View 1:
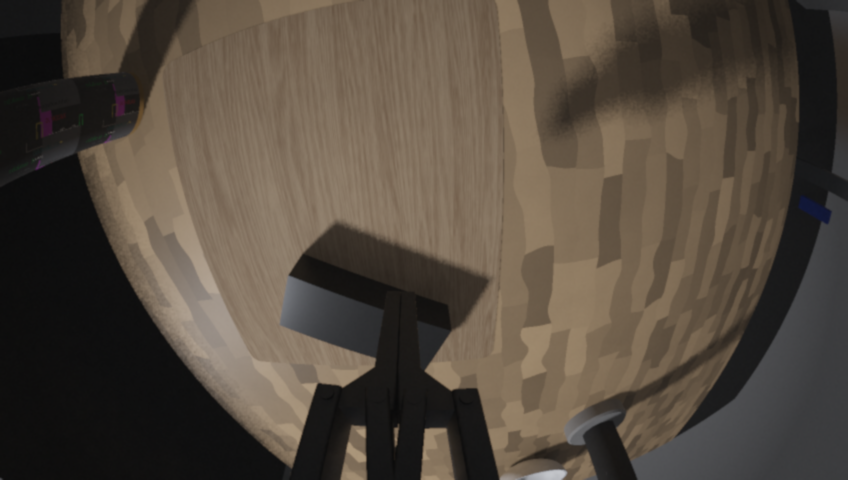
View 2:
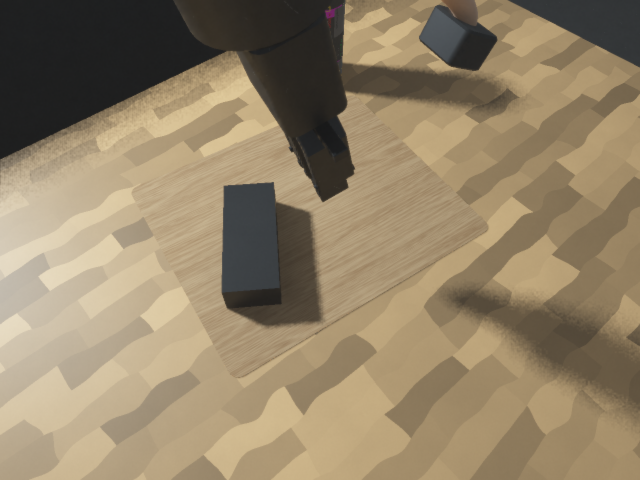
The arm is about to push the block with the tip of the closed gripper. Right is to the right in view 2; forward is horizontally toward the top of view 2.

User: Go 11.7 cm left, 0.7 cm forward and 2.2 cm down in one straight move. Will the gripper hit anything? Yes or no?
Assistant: No
